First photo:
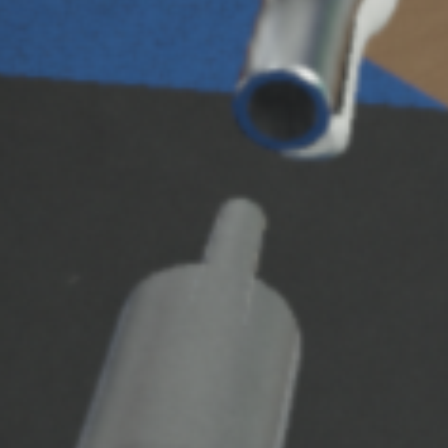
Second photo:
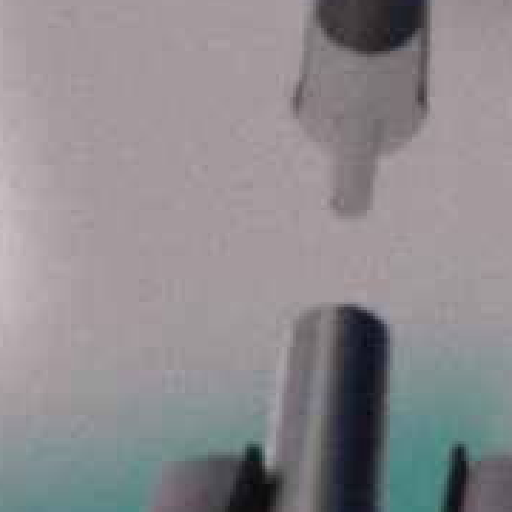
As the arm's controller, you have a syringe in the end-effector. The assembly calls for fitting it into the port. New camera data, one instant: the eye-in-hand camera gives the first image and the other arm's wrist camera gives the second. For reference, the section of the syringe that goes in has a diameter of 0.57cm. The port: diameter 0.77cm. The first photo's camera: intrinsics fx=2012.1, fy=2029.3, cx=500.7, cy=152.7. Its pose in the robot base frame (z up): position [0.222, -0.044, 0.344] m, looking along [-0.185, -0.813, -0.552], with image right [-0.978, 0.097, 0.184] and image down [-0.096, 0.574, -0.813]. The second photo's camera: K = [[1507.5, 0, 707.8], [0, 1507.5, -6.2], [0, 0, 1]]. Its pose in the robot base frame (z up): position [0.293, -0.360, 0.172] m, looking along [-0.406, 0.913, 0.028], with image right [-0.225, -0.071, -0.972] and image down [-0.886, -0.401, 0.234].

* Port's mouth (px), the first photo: (282, 110)
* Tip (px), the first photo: (241, 218)
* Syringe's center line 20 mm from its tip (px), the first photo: (209, 341)
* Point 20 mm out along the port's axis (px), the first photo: (257, 213)
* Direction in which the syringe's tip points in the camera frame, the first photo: [0.04, -0.53, 0.85]
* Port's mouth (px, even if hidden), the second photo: (338, 340)
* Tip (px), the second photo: (350, 203)
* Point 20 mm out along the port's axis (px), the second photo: (351, 219)
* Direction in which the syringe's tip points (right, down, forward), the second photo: [0.13, 0.52, -0.85]
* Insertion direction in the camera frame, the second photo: [0.13, 0.51, -0.85]
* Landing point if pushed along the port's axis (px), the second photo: (336, 330)
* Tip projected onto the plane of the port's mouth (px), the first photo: (269, 110)
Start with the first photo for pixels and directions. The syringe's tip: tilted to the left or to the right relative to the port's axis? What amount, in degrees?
0°
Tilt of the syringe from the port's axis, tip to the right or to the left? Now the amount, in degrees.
0°
